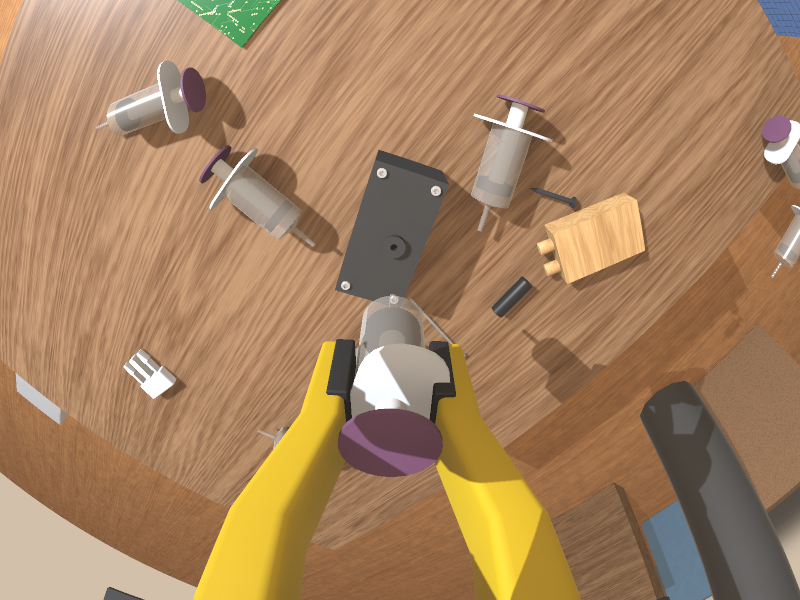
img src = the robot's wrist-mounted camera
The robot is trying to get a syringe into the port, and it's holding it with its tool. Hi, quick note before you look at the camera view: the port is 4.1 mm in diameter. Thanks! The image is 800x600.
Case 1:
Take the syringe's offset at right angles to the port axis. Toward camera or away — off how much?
1.2 mm away from the camera.
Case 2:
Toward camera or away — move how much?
1.2 mm toward the camera.
